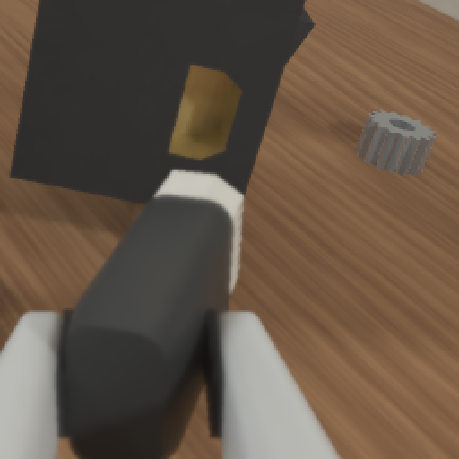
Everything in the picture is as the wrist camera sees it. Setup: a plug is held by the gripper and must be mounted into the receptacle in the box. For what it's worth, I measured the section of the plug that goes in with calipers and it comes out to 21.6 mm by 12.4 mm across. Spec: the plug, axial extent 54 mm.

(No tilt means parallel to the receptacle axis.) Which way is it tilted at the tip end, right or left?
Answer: right
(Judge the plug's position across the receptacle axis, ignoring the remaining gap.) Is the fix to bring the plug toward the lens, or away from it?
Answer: Away from the lens, 4.9 mm.
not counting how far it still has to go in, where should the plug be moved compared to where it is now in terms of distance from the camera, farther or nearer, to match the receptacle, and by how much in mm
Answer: farther, 4.9 mm
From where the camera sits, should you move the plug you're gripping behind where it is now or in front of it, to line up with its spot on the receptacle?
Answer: Behind
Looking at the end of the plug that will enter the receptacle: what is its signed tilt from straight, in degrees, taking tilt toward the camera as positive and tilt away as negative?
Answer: -5°
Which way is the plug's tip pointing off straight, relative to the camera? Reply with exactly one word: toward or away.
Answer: away
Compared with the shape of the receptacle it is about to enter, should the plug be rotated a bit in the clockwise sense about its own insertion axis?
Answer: Yes
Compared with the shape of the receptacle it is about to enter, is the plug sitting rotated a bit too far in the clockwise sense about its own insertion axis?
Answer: No
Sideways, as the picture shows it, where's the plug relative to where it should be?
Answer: Too far left
